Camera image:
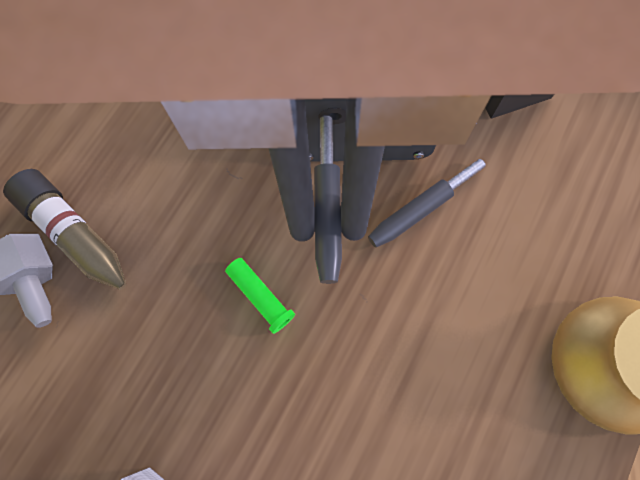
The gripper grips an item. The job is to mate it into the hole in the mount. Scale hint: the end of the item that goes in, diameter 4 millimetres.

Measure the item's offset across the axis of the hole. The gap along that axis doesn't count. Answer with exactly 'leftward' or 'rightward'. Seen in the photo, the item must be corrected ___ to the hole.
rightward
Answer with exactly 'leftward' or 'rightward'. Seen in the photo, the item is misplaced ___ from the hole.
leftward
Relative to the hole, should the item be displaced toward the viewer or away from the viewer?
Away from the viewer
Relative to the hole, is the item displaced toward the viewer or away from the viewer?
Toward the viewer
